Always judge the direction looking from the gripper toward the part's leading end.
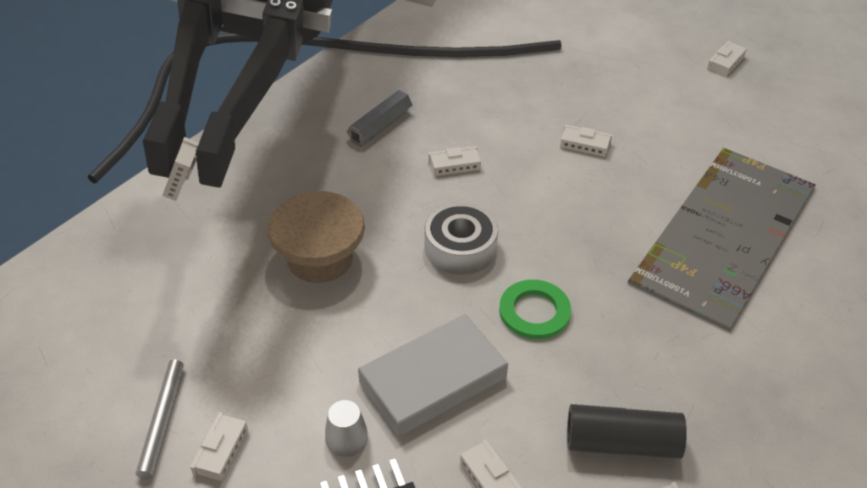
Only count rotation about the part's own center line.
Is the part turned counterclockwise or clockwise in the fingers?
Counterclockwise
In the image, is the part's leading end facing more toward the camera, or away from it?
Toward
